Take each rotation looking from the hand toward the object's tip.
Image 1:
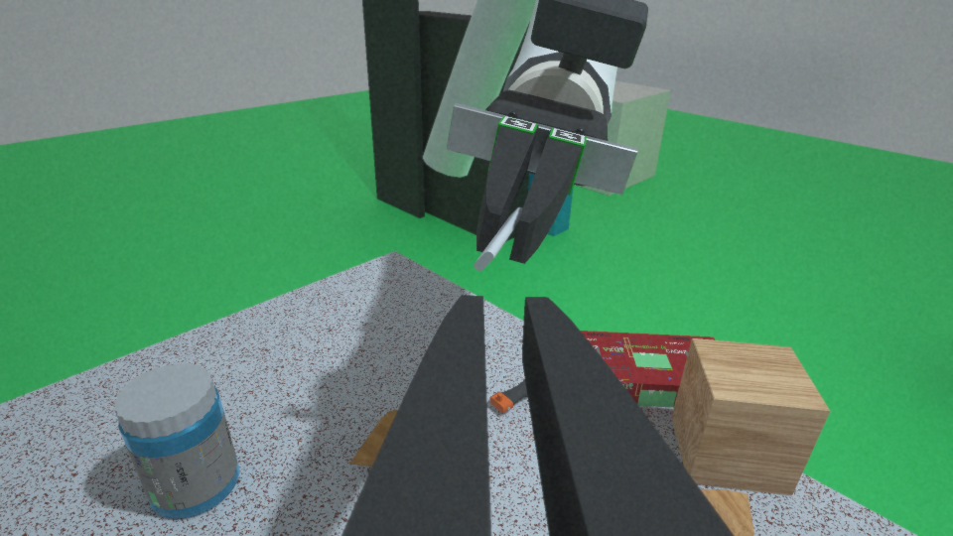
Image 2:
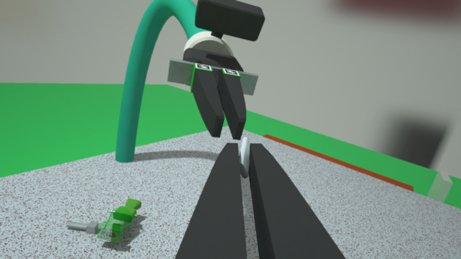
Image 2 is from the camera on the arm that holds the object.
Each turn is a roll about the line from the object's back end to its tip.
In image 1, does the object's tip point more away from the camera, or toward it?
Toward

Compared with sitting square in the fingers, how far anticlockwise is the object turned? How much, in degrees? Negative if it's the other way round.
28
